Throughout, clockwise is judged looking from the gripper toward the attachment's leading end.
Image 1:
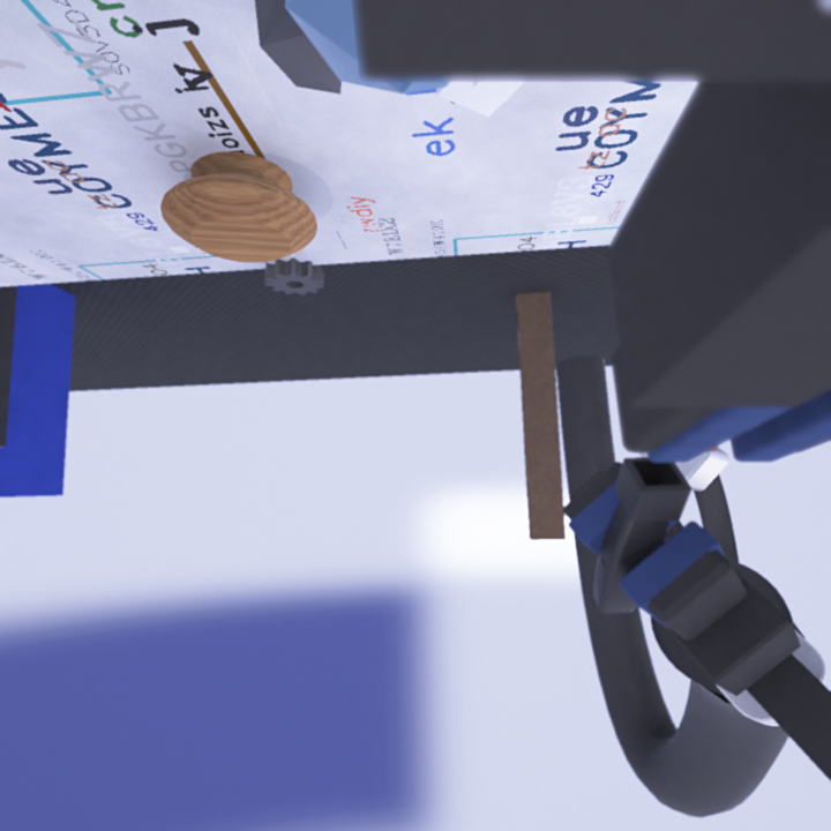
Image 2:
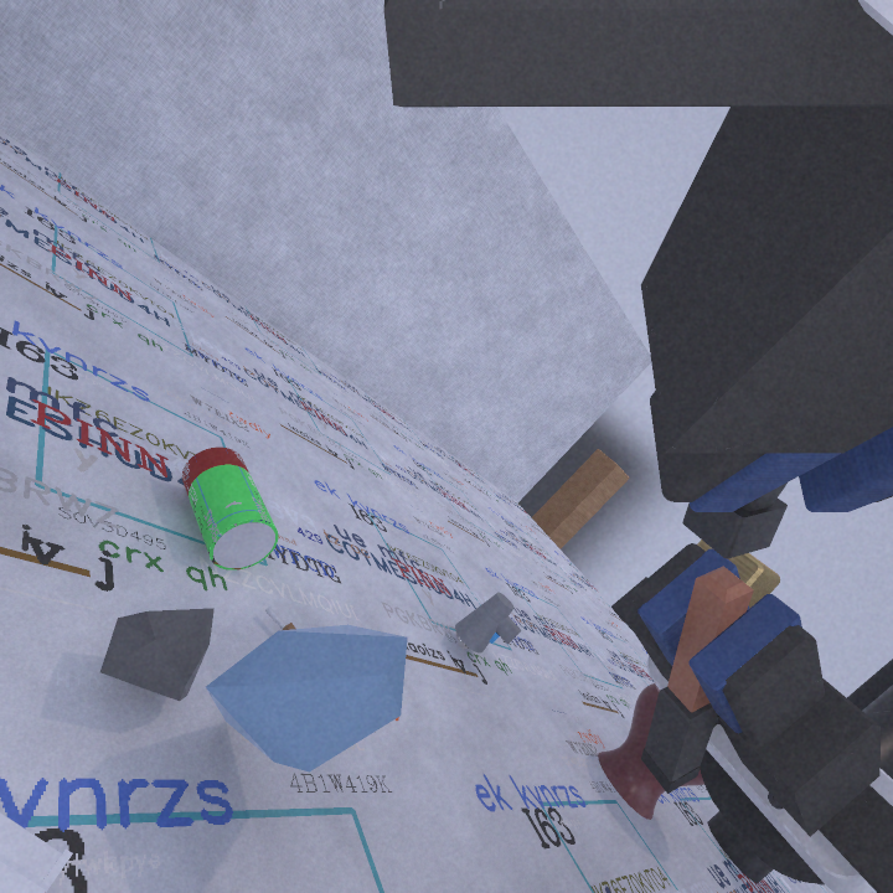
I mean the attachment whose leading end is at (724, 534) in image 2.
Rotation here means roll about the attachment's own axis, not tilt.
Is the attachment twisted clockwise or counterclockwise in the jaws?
counterclockwise
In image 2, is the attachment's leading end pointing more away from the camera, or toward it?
away
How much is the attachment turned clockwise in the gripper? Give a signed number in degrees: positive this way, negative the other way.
-23
